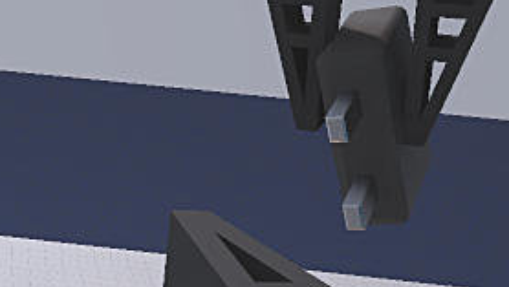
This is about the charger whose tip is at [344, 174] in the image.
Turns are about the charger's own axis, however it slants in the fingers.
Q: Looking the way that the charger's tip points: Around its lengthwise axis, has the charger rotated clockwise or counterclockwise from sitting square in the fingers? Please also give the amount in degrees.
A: clockwise, 13.5°
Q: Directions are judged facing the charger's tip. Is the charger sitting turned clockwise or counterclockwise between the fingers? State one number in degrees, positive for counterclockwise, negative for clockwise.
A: 13.5
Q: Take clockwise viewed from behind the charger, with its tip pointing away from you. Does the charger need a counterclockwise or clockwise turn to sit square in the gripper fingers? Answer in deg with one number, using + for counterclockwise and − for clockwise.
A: 13.5
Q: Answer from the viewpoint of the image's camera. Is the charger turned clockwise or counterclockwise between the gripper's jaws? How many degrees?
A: counterclockwise, 13.5°
